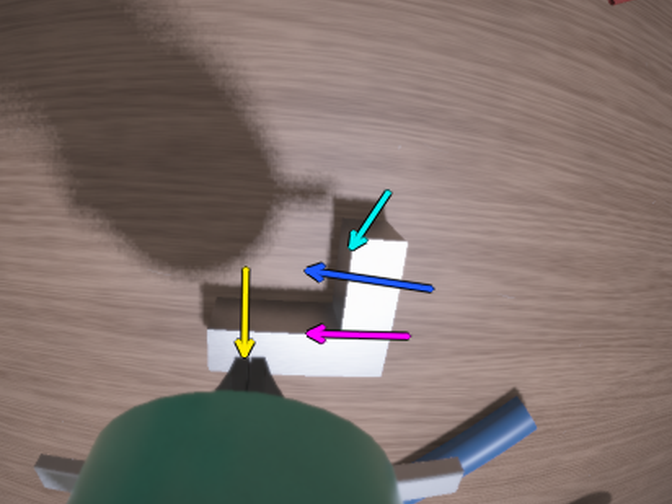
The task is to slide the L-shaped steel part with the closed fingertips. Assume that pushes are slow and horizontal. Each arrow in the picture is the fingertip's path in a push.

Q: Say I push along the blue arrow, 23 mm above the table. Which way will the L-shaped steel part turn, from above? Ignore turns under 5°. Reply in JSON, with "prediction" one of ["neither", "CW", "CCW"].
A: {"prediction": "CCW"}
